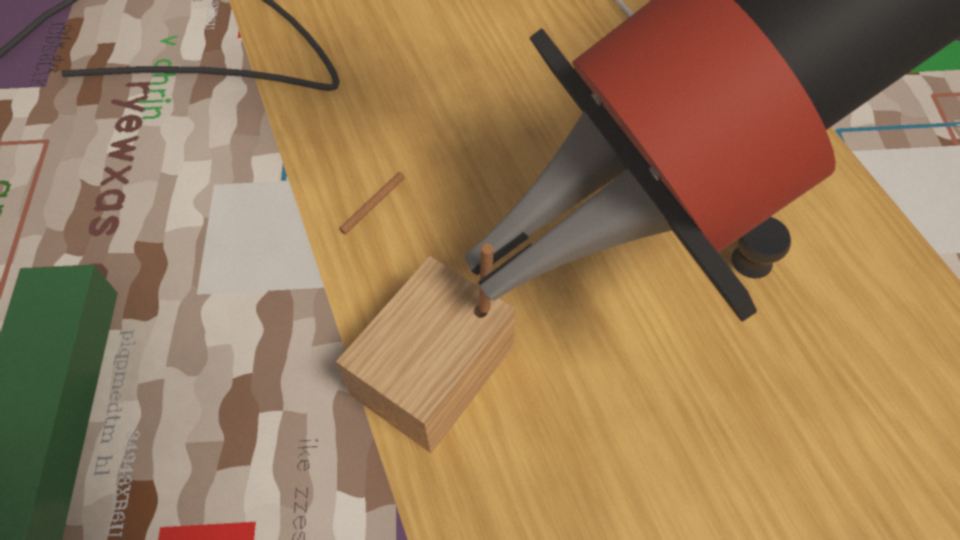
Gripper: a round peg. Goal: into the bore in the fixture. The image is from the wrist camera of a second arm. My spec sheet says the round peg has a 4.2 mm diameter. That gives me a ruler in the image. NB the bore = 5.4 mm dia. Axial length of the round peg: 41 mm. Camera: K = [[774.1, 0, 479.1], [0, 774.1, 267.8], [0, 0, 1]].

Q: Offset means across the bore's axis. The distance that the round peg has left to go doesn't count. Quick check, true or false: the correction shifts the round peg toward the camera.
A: True

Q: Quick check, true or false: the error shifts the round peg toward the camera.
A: False

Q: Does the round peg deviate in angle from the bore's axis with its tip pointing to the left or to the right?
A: Left
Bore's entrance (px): (480, 311)
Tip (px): (484, 308)
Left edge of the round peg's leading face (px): (479, 308)
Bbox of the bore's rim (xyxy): [473, 305, 487, 317]
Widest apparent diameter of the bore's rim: 14 px
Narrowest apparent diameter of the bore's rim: 13 px
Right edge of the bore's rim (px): (487, 311)
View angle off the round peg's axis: 29°
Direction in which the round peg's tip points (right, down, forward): [-0.01, 0.53, 0.84]
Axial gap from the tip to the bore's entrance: 1.2 mm
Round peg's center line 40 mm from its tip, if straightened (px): (483, 250)
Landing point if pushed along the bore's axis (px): (484, 309)
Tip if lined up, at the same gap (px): (480, 310)
